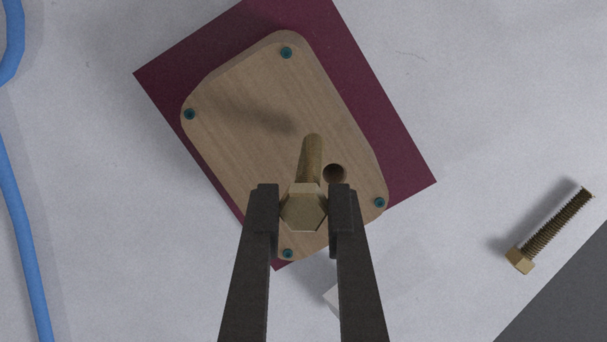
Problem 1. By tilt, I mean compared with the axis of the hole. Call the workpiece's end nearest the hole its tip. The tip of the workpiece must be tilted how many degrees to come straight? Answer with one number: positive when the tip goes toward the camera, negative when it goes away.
-8°
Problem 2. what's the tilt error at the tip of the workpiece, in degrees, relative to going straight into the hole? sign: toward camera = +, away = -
+8°
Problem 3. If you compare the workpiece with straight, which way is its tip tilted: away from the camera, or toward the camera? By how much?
Toward the camera, 8 degrees
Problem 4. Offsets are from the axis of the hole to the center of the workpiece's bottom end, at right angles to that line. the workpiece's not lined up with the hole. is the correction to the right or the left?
to the right
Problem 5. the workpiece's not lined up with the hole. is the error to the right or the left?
to the left
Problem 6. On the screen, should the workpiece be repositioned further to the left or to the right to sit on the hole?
It should be repositioned further to the right.
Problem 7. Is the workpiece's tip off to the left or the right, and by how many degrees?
The right, 6°
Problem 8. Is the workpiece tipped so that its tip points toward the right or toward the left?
Its tip points toward the right.
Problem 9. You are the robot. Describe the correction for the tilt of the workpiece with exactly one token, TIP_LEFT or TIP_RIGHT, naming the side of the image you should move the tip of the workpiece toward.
TIP_LEFT
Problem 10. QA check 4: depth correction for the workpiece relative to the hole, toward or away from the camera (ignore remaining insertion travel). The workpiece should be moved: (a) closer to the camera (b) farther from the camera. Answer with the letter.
b
